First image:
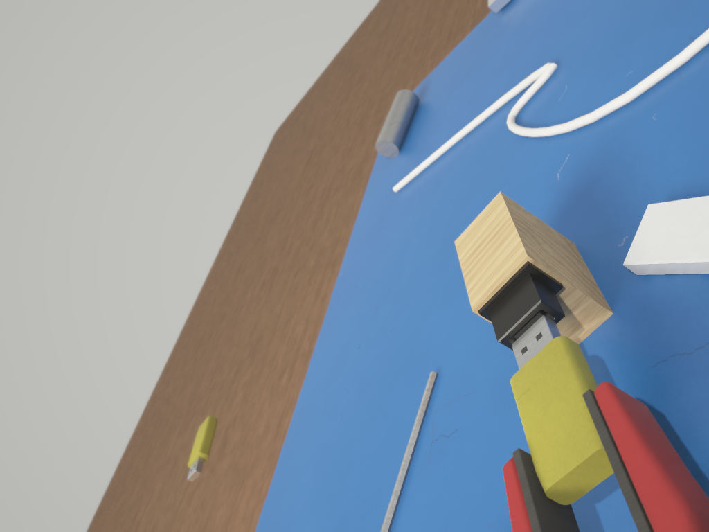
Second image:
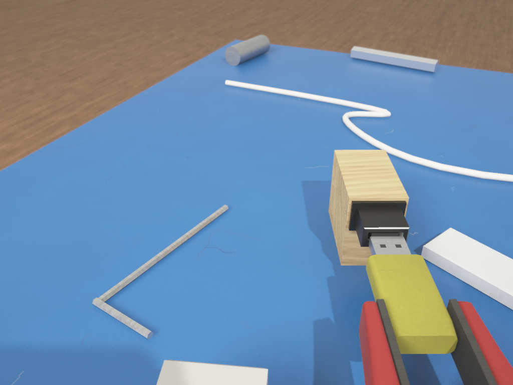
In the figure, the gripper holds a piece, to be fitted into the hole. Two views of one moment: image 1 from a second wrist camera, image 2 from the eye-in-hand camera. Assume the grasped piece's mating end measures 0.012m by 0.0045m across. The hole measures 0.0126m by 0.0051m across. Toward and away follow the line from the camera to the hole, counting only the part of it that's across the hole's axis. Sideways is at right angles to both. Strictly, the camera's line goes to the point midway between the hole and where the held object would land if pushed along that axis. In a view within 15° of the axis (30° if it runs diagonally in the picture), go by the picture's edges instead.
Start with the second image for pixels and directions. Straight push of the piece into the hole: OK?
Yes. It's lined up and straight, so guide it straight in.
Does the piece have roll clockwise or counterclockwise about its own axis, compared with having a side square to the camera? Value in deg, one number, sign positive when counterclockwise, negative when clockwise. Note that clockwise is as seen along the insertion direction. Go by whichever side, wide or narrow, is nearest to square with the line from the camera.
-24
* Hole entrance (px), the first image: [531, 329]
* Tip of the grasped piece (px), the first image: [533, 333]
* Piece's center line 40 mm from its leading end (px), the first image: [576, 451]
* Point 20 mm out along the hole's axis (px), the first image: [550, 381]
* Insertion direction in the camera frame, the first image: [0.00, -0.53, 0.85]
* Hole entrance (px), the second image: [385, 237]
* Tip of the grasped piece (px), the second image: [385, 241]
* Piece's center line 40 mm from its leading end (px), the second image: [417, 326]
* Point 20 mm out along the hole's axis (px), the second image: [399, 275]
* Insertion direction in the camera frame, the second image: [0.00, -0.53, 0.85]
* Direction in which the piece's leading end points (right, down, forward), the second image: [0.00, -0.53, 0.85]
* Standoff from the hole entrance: 1.5 mm
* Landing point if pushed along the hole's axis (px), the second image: [385, 238]
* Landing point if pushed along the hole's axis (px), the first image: [531, 330]
